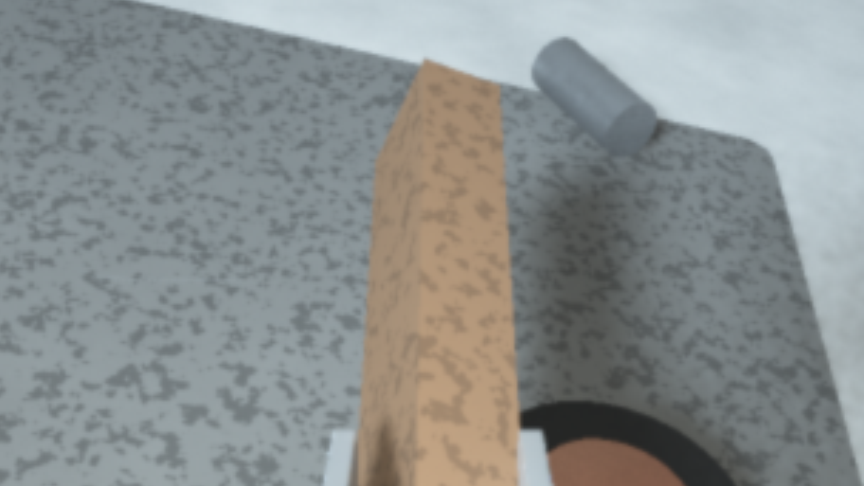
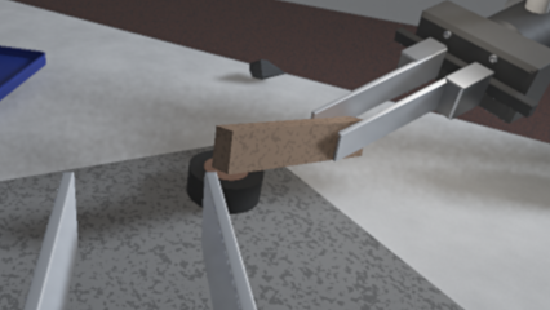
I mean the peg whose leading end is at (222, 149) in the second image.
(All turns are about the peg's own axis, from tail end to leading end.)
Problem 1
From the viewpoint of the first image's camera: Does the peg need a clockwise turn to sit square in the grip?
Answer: no
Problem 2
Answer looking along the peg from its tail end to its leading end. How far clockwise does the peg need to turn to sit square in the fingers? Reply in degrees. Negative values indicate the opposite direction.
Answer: -22
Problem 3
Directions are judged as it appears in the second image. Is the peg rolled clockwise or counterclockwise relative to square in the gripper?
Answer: counterclockwise
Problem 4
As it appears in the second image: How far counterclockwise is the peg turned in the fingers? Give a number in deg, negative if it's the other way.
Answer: +22
